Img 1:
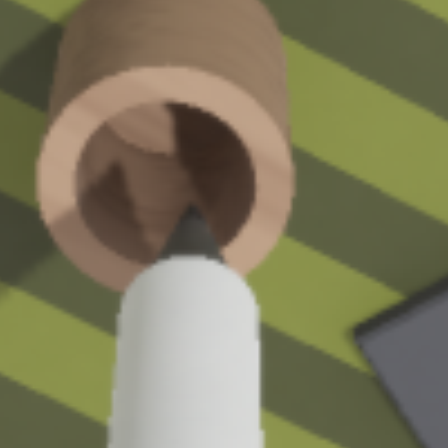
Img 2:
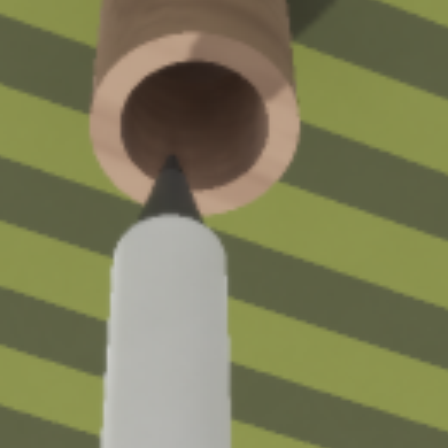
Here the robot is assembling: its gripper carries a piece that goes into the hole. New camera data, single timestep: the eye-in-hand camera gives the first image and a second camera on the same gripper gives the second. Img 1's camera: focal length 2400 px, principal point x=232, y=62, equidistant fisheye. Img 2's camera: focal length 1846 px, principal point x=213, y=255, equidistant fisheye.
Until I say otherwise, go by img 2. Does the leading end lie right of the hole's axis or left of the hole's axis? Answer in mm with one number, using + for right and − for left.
-2

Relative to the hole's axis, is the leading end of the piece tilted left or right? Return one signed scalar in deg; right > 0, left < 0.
0

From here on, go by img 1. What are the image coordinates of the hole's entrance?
x=165, y=185

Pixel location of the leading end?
x=192, y=209

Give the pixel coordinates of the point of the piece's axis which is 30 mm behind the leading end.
x=187, y=379

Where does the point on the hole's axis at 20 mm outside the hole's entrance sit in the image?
x=159, y=287

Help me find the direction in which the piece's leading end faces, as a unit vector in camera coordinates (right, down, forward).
[0.00, -0.37, 0.93]

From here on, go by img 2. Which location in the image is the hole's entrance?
x=194, y=126

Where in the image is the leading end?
x=171, y=158

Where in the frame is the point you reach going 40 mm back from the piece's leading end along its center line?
x=167, y=387

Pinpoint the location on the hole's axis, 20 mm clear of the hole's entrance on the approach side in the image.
x=194, y=225

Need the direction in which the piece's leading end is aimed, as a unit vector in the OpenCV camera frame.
[-0.01, -0.54, 0.84]

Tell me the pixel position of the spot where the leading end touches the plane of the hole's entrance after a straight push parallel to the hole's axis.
x=172, y=131

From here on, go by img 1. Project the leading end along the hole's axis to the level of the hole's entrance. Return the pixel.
x=193, y=182

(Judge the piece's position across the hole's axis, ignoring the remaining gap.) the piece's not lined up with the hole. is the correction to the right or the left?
to the left
